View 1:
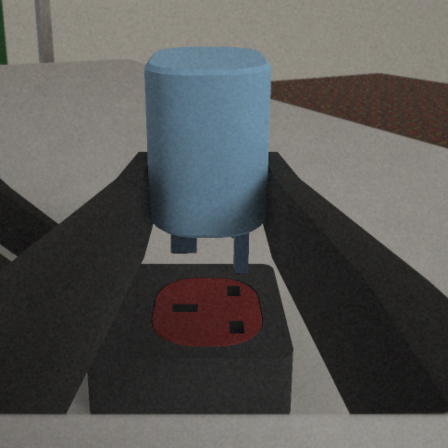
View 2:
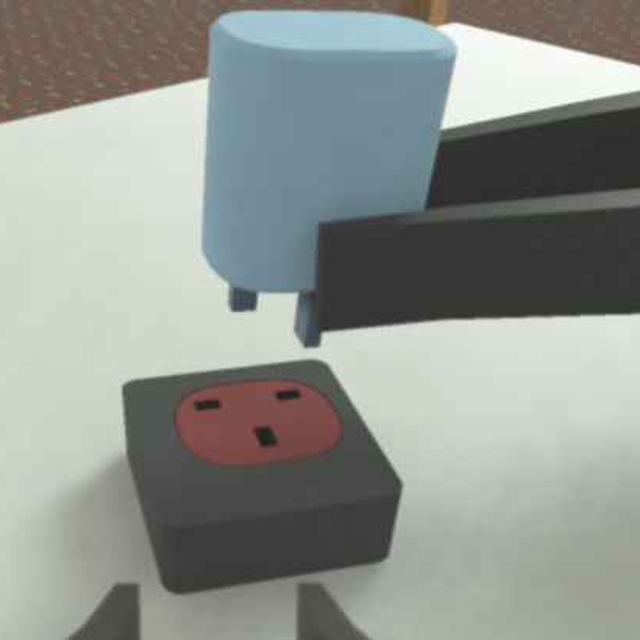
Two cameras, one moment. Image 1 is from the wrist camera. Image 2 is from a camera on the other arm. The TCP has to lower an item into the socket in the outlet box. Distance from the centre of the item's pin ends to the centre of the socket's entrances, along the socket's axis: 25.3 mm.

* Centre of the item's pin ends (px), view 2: (296, 325)
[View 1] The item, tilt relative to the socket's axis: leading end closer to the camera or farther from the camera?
Farther
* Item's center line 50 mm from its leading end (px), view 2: (326, 92)
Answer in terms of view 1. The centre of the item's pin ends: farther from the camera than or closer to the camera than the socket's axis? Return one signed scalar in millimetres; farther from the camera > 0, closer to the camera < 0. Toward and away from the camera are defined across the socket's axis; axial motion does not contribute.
-9
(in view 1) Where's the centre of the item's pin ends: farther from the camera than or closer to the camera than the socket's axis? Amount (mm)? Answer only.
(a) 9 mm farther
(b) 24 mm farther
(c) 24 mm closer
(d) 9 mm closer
d
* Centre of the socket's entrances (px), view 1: (207, 307)
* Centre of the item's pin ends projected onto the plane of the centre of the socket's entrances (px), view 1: (208, 322)
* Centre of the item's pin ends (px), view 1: (208, 250)
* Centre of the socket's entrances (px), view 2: (257, 419)
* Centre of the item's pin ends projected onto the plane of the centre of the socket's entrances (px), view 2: (289, 414)
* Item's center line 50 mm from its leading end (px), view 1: (207, 94)
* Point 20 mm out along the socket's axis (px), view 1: (207, 254)
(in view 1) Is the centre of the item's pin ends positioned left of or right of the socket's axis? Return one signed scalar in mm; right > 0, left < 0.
0
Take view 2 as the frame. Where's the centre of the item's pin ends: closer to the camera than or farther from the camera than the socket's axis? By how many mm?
Farther, 3 mm
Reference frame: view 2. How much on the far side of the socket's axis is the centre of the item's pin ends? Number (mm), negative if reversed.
3
